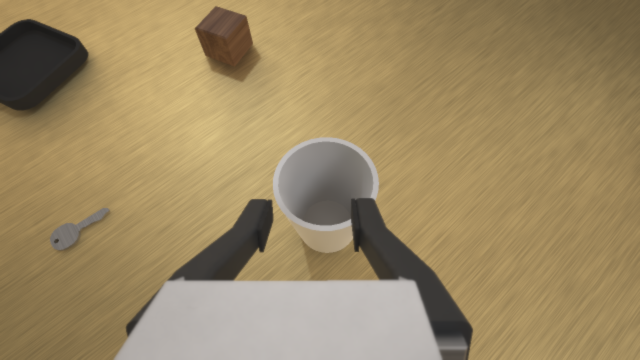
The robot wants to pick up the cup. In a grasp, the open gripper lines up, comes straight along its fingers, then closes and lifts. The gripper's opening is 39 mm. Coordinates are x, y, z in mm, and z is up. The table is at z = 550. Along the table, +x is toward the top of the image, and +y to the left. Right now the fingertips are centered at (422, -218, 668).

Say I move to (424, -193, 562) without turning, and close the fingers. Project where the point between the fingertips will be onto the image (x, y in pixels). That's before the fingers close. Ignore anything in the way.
(287, 264)

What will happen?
The fingers miss it, and close on air.

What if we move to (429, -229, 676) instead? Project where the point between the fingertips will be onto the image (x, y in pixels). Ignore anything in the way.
(335, 191)

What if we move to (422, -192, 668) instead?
(261, 209)

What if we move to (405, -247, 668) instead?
(372, 242)

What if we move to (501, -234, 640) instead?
(339, 118)

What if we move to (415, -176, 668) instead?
(228, 223)

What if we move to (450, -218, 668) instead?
(312, 161)

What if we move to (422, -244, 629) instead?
(359, 235)

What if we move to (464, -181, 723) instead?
(220, 69)
